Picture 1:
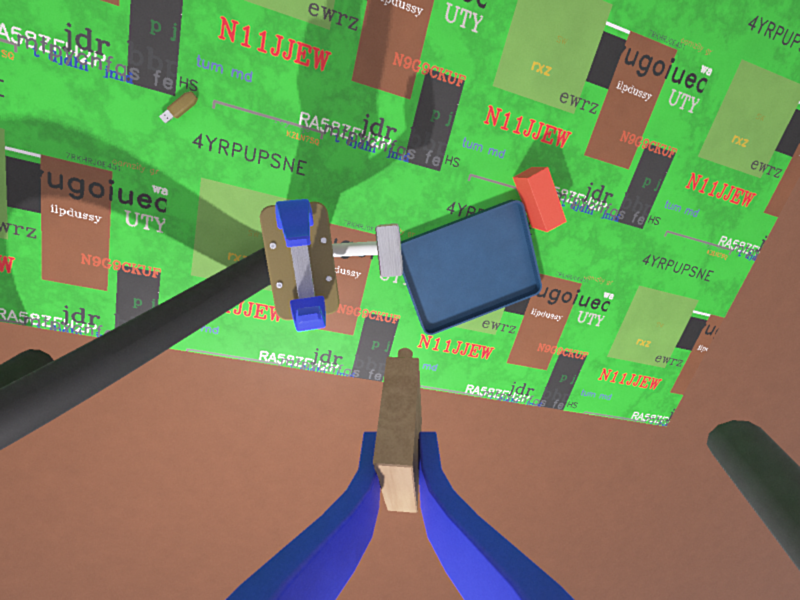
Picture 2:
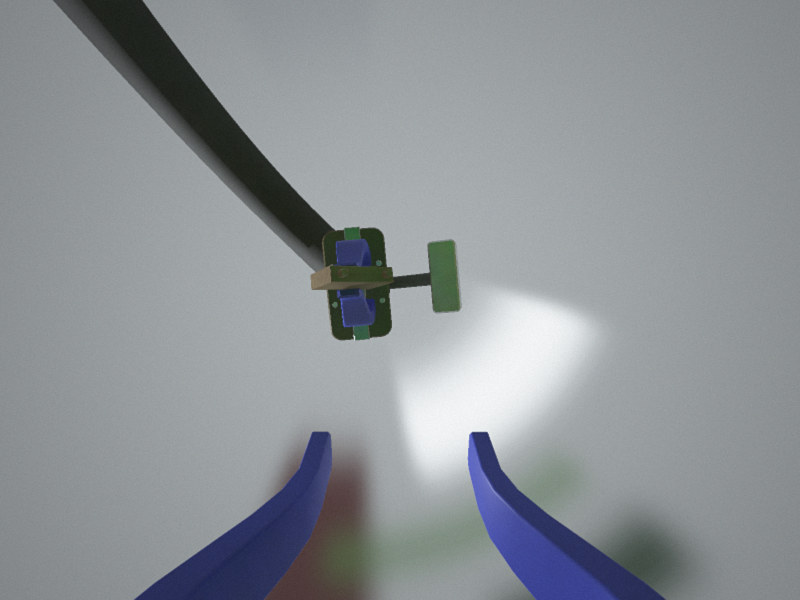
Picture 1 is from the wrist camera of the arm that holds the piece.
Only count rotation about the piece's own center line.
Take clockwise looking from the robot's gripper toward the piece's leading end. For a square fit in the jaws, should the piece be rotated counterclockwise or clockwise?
Clockwise
